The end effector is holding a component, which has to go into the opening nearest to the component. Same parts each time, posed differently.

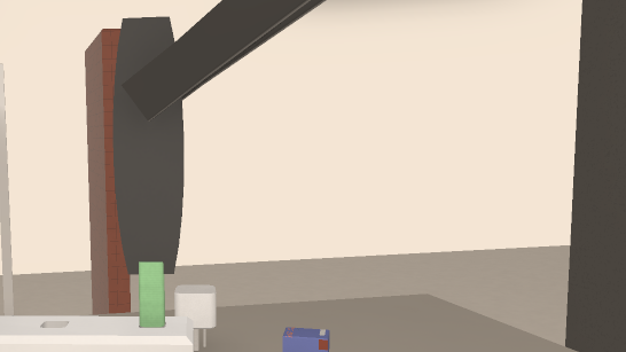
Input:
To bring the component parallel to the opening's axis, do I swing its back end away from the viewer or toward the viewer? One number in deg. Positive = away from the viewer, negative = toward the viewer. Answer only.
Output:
0.0

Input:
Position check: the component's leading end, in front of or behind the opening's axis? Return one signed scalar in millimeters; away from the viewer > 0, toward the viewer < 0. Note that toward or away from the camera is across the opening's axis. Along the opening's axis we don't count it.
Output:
0.0

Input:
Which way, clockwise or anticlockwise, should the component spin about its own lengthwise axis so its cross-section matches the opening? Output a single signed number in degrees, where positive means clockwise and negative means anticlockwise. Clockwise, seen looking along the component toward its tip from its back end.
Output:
0.0

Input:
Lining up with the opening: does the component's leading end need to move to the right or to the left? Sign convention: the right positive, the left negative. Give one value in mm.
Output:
0.0
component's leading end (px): (152, 323)
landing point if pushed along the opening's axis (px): (152, 324)

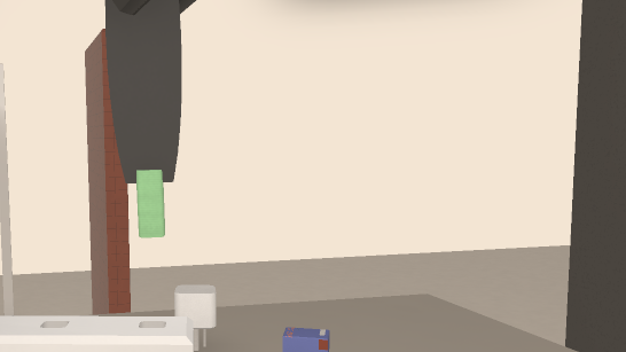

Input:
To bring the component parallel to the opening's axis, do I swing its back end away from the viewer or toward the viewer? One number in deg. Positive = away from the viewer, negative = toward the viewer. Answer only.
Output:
5.3

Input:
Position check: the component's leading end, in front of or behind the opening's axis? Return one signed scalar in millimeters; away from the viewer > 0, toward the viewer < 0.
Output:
-3.9

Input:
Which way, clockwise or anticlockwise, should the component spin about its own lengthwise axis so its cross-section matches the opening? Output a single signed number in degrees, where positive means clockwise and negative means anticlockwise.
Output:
0.6

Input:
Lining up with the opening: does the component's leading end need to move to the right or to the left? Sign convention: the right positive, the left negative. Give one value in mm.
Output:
-0.3
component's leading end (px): (152, 234)
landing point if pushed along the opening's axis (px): (154, 328)

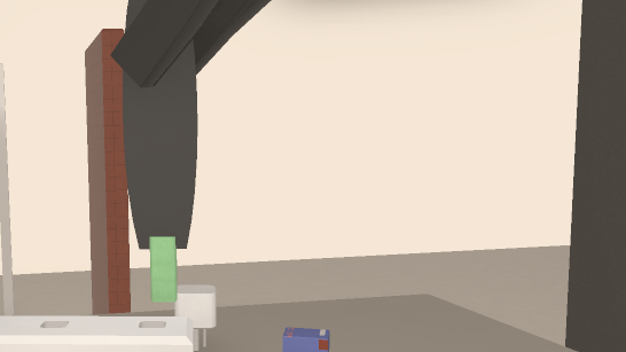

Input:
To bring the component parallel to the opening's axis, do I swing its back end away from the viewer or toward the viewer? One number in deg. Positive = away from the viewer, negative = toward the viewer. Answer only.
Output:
6.3

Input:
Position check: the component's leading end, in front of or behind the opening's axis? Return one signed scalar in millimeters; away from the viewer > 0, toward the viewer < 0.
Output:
-3.3

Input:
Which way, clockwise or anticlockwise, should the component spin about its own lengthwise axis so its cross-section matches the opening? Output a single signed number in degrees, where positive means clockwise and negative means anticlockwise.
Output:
-0.7

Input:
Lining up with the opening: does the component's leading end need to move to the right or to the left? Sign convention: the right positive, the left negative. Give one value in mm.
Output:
-3.0
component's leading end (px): (164, 298)
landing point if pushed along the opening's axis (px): (164, 327)

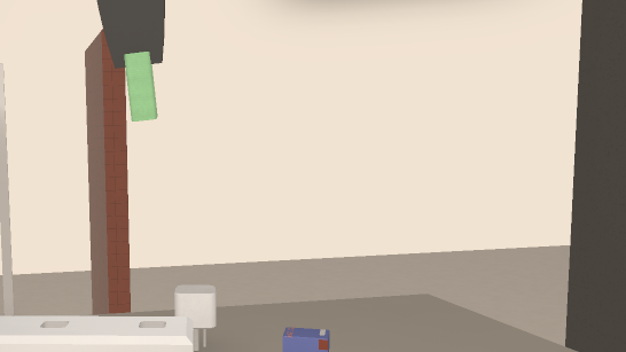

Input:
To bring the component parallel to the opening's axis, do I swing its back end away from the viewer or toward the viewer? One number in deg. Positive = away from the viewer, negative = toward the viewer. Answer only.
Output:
6.4

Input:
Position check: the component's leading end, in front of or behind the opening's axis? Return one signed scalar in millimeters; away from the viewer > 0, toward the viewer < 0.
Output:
1.8

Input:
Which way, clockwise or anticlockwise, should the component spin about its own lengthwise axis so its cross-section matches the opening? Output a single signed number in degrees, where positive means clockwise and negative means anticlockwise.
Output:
0.0

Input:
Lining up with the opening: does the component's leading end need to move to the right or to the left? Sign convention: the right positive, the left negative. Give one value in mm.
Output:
0.9
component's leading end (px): (144, 119)
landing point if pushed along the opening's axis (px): (148, 322)

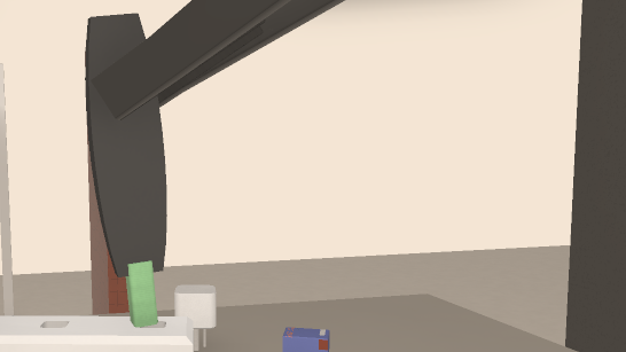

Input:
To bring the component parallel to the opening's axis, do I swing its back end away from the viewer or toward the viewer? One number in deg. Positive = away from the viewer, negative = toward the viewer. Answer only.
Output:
4.1

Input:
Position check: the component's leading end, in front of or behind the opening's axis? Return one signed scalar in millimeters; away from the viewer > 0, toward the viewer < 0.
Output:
0.2

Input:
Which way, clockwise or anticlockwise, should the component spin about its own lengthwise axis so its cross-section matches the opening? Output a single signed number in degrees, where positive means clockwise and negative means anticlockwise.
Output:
16.9

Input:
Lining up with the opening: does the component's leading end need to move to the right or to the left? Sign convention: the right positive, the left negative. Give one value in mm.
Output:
2.1
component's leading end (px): (144, 322)
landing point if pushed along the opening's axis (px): (144, 324)

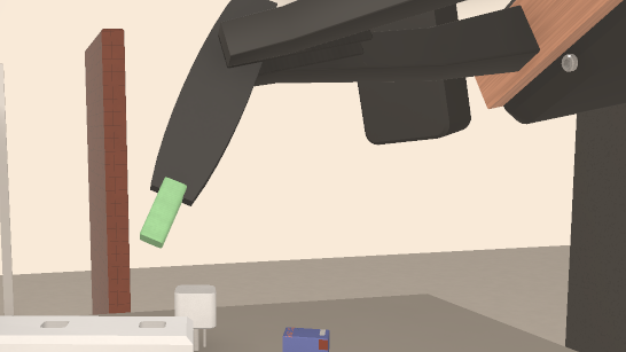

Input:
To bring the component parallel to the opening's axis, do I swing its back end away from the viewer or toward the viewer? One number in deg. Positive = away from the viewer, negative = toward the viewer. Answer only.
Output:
-23.4

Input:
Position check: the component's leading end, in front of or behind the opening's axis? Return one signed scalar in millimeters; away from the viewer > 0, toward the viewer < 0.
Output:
0.1

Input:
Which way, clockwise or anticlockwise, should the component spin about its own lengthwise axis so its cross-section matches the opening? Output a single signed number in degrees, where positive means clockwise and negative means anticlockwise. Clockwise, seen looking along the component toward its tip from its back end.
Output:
0.0

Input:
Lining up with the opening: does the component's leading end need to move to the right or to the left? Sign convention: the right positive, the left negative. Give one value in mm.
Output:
0.1
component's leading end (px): (150, 241)
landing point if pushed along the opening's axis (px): (152, 324)
